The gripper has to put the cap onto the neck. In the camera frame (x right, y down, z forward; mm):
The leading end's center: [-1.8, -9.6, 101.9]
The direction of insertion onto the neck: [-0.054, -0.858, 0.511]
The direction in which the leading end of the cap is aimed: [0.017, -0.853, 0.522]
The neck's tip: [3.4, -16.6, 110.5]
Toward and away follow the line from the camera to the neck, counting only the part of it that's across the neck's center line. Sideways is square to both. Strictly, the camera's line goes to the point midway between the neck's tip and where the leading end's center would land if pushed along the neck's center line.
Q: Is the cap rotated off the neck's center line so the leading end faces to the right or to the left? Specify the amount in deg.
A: Right, 4.0°

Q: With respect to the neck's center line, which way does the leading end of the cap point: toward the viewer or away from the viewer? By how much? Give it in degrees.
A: Away, 0.9°

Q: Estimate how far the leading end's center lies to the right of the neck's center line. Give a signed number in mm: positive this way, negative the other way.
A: -5.6

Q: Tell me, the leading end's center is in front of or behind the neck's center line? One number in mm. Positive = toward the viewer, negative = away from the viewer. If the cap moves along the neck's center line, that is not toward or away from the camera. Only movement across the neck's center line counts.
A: 4.2
